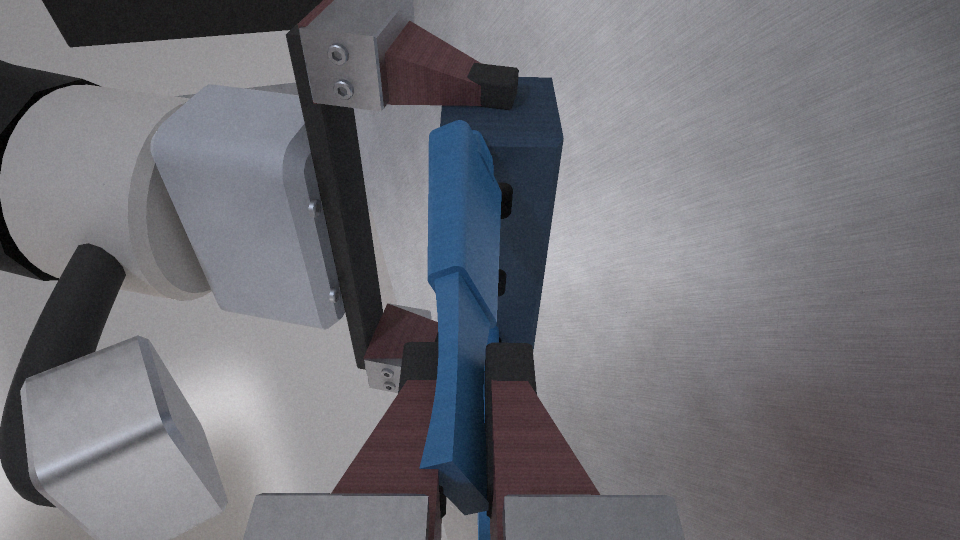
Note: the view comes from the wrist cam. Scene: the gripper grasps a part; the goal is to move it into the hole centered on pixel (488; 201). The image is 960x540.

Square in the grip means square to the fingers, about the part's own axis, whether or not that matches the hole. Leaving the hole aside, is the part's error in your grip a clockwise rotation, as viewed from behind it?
No
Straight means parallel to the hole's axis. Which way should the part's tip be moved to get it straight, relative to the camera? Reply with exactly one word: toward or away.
toward
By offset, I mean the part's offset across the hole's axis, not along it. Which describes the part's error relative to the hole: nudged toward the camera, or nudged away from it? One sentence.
It's nudged toward the camera.
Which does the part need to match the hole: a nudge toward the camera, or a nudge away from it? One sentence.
It needs a nudge away from the camera.
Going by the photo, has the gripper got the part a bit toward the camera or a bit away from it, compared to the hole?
A bit toward the camera, 13.6 mm.
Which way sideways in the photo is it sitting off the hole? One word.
left
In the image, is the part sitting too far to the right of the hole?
No
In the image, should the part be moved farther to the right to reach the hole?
Yes
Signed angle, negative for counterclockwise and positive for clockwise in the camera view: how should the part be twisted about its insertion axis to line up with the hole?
25°
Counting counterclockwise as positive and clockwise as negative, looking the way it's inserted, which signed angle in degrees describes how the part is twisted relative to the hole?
25°
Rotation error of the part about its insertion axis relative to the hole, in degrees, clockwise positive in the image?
-25
